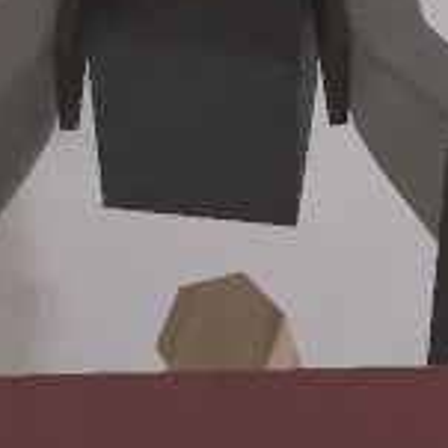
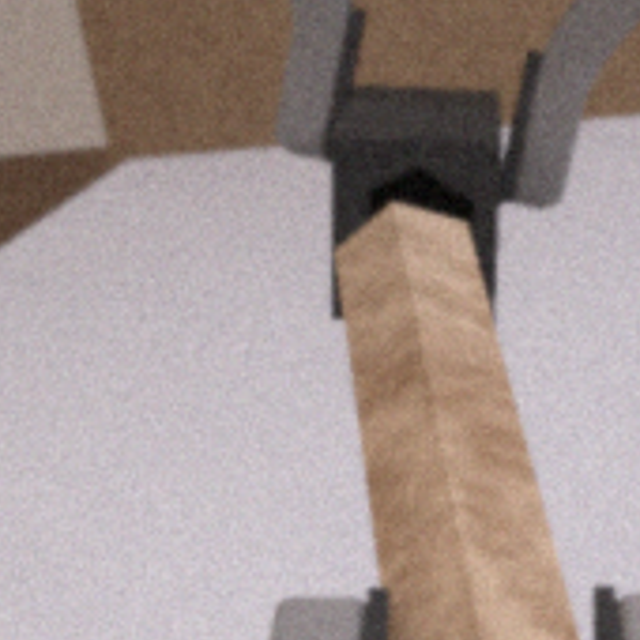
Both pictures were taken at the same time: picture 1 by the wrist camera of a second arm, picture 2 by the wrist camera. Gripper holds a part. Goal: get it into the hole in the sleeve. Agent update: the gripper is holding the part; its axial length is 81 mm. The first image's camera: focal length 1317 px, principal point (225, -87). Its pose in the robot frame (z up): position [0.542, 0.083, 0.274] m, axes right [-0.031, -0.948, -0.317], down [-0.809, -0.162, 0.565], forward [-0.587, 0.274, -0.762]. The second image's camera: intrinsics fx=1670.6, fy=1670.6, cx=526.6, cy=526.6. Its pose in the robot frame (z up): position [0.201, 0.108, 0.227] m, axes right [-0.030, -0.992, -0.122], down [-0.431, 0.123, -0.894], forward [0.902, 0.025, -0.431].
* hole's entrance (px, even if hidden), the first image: (216, 141)
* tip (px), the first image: (219, 330)
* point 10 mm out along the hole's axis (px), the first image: (218, 198)
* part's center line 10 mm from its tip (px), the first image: (233, 363)
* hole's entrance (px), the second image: (415, 233)
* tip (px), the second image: (408, 270)
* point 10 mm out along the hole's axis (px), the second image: (412, 251)
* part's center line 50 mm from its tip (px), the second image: (460, 524)
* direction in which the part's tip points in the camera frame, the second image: [-0.15, -0.60, 0.79]
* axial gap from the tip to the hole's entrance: 32 mm
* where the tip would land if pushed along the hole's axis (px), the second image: (417, 209)
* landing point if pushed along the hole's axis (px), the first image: (213, 160)

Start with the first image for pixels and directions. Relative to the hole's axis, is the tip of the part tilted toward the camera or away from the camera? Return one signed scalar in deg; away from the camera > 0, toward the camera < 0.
-12

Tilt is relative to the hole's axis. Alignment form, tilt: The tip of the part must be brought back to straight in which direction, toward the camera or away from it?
The tip must be brought back 12° away from the camera.

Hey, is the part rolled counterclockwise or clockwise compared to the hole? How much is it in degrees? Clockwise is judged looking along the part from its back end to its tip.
counterclockwise, 13°

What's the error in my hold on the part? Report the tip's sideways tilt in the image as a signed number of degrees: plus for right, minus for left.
-10°

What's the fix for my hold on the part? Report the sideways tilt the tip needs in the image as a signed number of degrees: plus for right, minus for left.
10°

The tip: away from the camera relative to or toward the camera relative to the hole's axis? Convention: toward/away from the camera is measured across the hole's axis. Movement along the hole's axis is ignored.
toward

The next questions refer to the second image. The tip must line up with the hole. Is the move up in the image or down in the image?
down

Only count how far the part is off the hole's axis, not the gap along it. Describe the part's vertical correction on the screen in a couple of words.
Move it down
